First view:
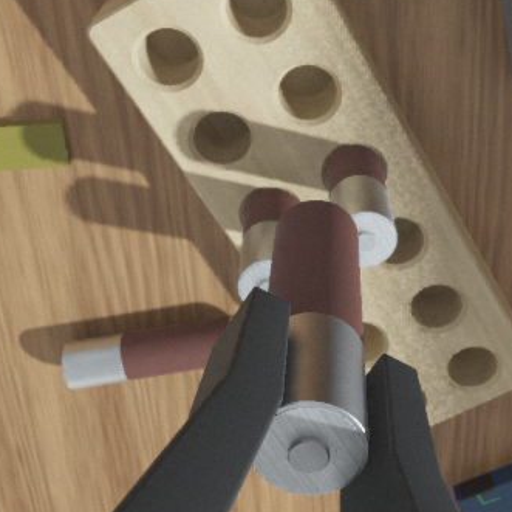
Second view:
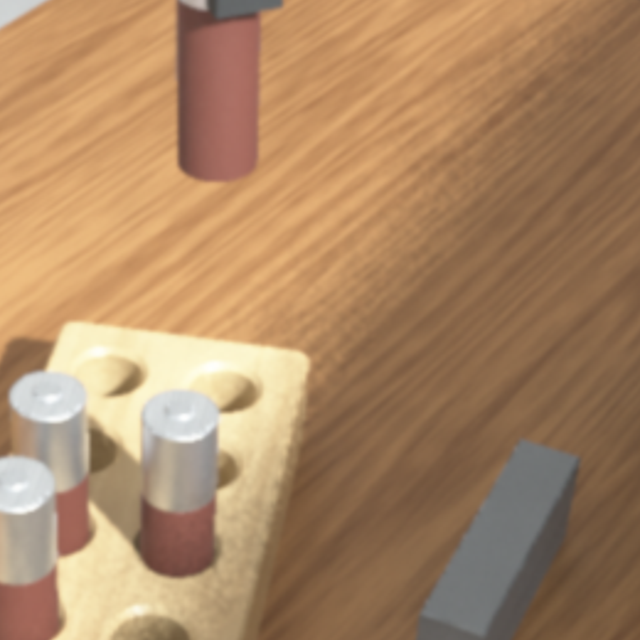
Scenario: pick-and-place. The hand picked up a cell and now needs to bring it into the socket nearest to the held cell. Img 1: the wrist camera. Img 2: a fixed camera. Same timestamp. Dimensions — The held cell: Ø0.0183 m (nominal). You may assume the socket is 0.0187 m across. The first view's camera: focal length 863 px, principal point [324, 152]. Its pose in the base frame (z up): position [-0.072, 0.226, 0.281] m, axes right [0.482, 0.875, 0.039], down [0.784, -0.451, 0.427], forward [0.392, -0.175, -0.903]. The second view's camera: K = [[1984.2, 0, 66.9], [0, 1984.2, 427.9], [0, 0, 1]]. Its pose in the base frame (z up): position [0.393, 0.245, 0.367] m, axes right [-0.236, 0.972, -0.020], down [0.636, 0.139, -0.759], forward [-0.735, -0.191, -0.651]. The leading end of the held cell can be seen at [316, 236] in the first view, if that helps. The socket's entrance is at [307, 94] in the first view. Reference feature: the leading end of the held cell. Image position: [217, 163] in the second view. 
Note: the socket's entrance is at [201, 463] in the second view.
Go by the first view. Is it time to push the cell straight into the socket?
Not yet. Swing the cell's back end 2.7° to the right, pivoting on its leading end. Shift the cell 2.3 mm away from the viewer. Then guide it straight in.

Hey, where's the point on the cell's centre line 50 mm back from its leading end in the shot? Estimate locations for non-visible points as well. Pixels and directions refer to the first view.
[311, 386]

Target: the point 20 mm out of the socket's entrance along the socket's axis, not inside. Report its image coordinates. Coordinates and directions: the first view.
[309, 119]

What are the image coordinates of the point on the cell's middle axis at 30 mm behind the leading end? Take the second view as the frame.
[218, 43]

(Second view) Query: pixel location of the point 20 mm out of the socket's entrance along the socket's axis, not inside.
[203, 403]

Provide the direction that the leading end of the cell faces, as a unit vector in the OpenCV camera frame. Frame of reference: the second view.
[0.04, 0.79, 0.61]

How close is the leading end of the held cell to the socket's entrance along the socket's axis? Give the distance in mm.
89.9 mm

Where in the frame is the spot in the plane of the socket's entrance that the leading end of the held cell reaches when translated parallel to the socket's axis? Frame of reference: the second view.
[207, 459]

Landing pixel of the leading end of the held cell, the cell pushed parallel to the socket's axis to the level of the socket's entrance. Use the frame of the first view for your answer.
[307, 87]
